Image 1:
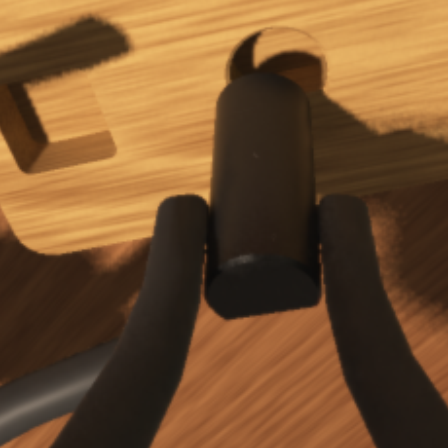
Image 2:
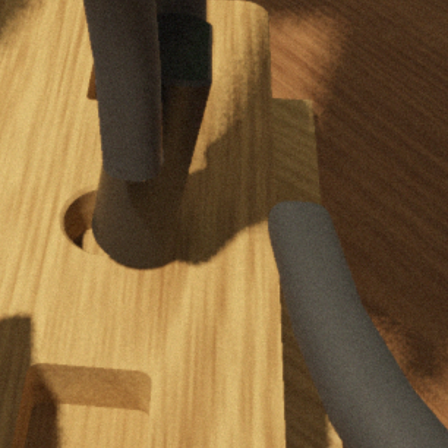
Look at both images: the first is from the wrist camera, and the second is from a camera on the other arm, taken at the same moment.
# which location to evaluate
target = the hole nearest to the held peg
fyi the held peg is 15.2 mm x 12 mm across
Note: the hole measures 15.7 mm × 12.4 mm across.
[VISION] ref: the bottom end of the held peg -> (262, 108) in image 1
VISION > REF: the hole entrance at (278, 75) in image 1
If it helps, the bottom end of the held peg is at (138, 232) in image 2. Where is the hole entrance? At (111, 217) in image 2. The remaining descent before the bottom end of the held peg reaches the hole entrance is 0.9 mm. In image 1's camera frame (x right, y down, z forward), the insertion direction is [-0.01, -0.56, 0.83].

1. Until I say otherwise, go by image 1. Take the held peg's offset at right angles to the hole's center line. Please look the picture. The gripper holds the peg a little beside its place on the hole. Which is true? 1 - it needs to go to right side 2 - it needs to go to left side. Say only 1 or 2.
1

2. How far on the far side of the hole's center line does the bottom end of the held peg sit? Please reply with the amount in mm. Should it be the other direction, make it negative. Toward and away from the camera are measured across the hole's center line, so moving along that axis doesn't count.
5.4

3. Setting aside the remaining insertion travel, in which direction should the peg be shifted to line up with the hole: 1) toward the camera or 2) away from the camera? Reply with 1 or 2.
1

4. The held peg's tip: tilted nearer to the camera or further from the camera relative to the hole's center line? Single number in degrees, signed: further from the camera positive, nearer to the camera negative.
-8

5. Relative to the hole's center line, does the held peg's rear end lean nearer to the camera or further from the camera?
Further

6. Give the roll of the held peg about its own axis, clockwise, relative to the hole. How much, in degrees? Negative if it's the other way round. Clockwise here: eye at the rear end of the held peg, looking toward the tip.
-1
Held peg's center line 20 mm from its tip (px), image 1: (262, 196)
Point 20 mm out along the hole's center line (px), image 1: (282, 144)
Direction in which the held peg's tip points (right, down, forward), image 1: [0.00, -0.68, 0.74]
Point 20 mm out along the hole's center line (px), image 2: (109, 123)
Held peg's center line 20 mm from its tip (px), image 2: (158, 142)
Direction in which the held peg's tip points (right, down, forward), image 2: [-0.11, 0.70, 0.70]
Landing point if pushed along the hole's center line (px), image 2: (138, 236)
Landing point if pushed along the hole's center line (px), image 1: (262, 105)

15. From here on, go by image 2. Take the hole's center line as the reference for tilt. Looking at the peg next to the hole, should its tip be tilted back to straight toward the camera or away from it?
Its tip should be tilted back toward the camera.

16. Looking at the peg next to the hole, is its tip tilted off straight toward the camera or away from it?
Its tip is tilted off away from the camera.
